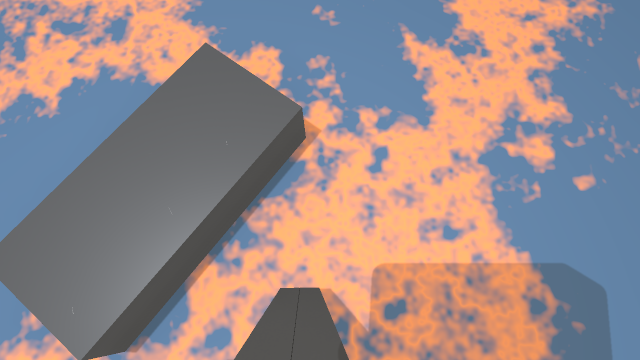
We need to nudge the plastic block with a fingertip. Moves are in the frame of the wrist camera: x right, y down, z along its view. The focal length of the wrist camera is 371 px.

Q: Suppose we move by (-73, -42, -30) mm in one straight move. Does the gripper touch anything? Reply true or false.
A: false
